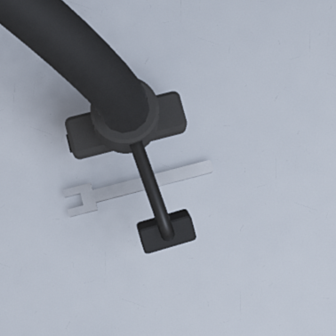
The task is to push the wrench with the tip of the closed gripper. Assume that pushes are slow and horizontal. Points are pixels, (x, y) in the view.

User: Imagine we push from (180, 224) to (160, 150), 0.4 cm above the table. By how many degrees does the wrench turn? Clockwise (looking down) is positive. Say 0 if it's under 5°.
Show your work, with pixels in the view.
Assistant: In the view, it goes mostly up.
The center of mass is at (132, 186).
The push's line passes right of the center of mass.
Pushing up, right of the center of mass, turns it counterclockwise.
Answer: -31
